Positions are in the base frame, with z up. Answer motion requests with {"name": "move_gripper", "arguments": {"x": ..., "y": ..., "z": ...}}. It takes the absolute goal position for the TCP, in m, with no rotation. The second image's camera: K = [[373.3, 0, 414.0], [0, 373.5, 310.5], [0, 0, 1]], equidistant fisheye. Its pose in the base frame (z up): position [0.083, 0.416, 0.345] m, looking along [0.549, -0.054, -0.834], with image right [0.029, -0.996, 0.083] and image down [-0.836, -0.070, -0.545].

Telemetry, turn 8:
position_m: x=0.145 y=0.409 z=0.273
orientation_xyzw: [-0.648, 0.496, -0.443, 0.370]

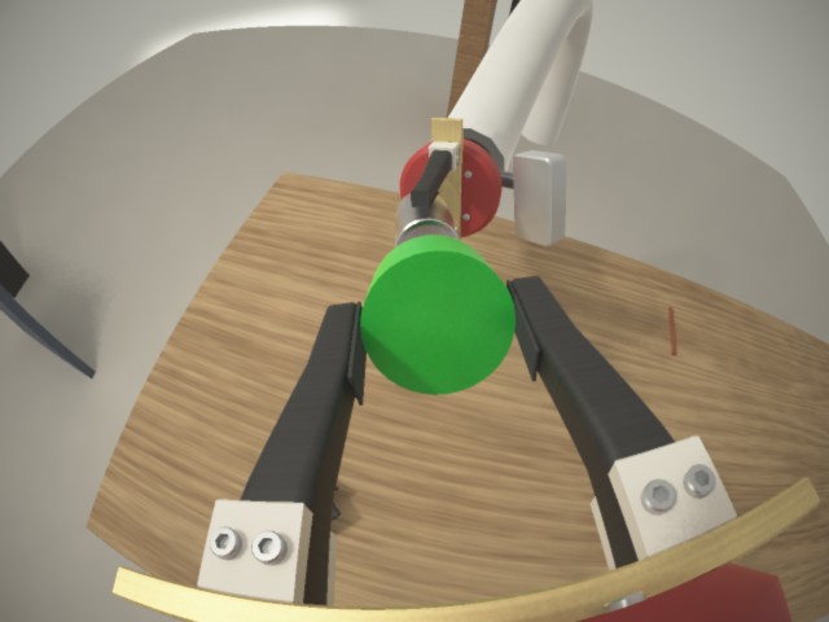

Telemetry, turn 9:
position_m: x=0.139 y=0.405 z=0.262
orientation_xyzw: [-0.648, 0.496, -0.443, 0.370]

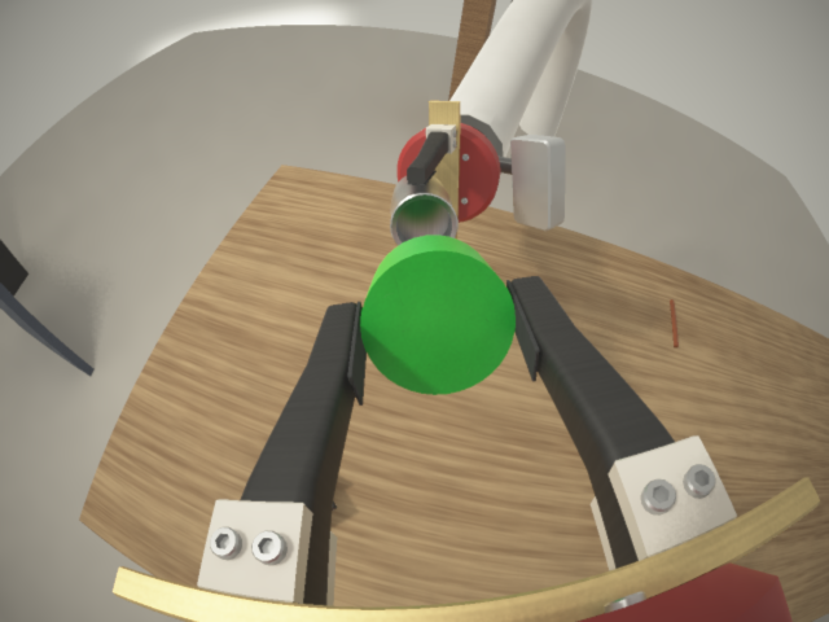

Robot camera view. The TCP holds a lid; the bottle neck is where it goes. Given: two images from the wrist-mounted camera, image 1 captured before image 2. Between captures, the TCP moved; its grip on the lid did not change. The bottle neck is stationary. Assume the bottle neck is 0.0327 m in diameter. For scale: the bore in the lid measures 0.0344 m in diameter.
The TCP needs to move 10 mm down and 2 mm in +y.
{"name": "move_gripper", "arguments": {"x": 0.139, "y": 0.407, "z": 0.252}}
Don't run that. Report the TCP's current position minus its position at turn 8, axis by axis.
x=-0.006 y=-0.004 z=-0.011
